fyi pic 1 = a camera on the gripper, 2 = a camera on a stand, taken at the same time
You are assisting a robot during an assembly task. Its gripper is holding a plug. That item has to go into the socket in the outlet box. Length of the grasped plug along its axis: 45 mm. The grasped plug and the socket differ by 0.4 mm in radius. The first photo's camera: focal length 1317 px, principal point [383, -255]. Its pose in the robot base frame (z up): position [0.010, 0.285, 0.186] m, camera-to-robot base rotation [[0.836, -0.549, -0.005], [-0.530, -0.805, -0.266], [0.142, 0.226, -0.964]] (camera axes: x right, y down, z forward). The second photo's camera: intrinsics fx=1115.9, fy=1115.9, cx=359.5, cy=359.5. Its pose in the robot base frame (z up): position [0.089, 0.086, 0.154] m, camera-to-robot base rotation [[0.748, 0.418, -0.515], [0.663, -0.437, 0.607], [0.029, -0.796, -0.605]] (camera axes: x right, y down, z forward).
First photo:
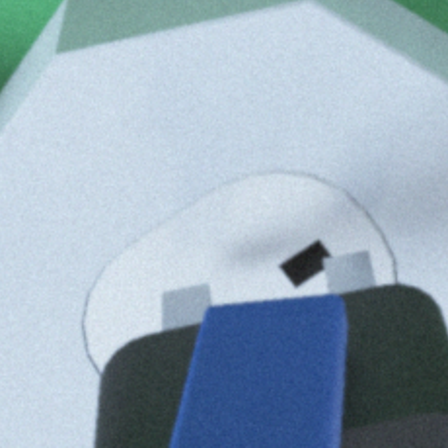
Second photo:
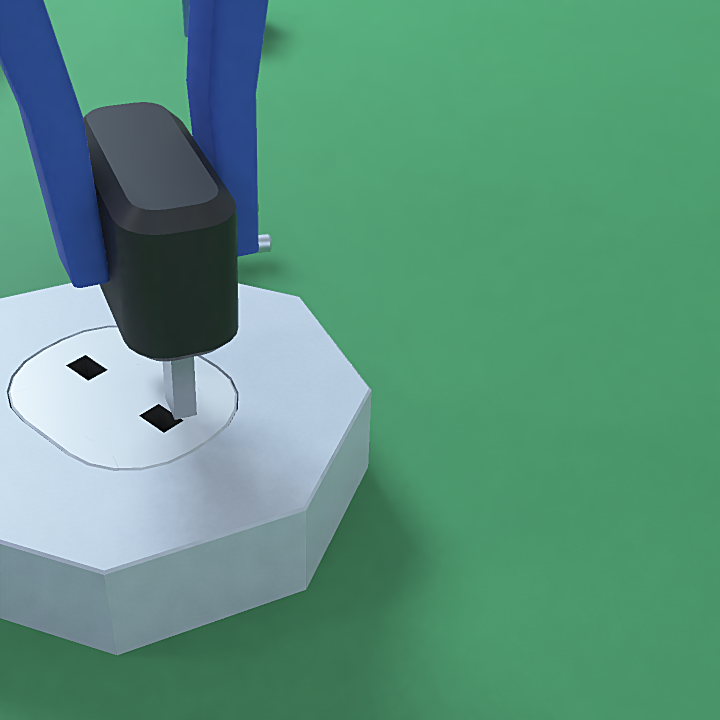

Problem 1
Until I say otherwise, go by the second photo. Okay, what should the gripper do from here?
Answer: Turn the plug 25 degrees counterclockwise, as seen from its back end. Shift the plug 7.9 mm left and 3.0 mm away from the camera. Then guide it straight in.
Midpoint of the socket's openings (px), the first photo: [242, 306]
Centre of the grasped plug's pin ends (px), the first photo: [268, 281]
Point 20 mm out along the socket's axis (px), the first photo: [248, 406]
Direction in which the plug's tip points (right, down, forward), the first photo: [-0.15, -0.20, 0.97]
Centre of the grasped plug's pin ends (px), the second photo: [164, 372]
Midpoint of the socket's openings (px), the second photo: [123, 392]
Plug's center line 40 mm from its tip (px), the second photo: [150, 179]
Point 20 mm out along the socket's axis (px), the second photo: [111, 304]
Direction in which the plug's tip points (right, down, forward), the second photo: [-0.05, 0.79, 0.61]
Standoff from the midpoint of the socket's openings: 5.8 mm
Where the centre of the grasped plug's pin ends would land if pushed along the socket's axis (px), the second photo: [166, 397]
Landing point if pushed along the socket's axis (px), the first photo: [265, 255]
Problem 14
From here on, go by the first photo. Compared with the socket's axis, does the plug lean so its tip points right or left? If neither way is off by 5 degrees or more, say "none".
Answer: none
